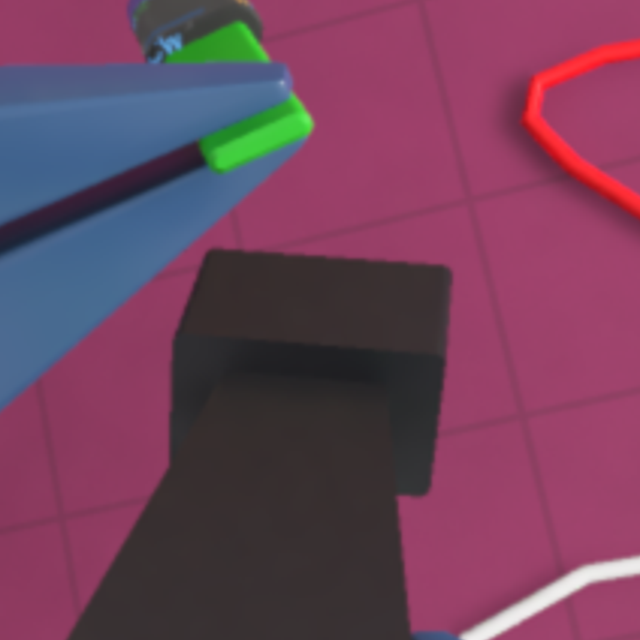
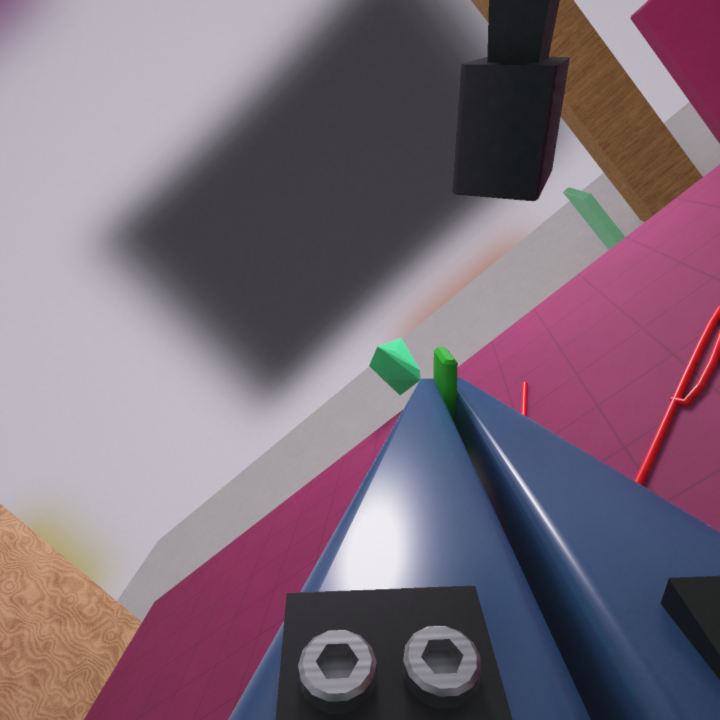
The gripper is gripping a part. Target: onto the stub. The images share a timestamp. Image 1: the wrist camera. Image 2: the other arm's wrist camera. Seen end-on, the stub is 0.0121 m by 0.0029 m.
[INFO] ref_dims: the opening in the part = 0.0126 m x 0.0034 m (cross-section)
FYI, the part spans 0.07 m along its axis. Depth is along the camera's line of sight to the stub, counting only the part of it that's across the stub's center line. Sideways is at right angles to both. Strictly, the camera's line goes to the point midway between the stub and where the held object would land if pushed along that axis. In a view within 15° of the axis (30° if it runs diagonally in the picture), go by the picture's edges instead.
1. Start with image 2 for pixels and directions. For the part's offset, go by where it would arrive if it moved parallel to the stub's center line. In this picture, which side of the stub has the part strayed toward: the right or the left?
It has strayed toward the right.
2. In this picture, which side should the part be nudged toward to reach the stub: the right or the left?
It should be nudged toward the left.
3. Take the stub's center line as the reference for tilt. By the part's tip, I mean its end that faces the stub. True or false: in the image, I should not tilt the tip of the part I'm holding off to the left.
True
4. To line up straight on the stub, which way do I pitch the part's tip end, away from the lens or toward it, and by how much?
Toward the lens, 15°
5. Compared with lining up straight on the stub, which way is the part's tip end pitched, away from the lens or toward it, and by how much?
Away from the lens, 15°
